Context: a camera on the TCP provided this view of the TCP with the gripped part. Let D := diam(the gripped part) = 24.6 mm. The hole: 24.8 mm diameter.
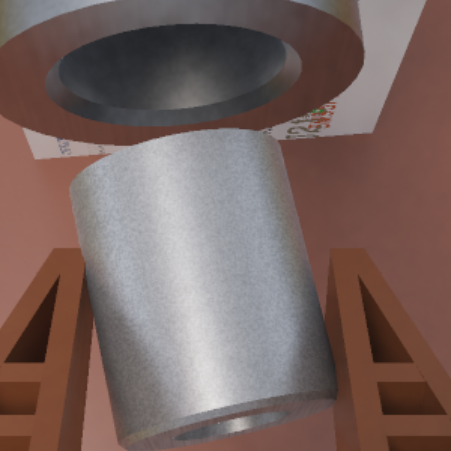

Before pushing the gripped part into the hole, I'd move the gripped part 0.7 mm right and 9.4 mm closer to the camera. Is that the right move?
No. Swing the gripped part's back end 7.3° left, pivoting on its leading end. Then make that move, and push it straight in.
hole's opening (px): [174, 80]
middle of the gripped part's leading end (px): [175, 171]
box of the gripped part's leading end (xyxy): [69, 129, 279, 209]
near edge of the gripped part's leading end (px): [172, 134]
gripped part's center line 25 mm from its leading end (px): [223, 386]
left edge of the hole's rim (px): [60, 89]
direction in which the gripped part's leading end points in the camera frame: [-0.21, -0.93, 0.29]

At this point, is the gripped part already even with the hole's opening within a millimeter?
no
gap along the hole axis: 7.3 mm
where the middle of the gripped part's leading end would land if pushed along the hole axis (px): [170, 112]
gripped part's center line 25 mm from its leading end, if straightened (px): [194, 390]
